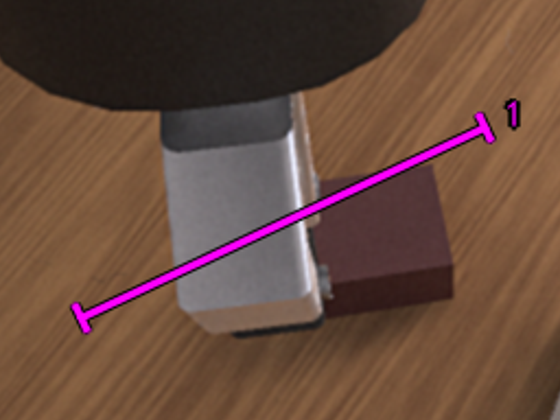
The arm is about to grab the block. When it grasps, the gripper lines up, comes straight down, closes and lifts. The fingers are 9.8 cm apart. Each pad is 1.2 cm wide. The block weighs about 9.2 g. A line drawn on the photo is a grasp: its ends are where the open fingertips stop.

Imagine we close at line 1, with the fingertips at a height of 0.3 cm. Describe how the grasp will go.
A finger catches its edge, and pushes it aside.
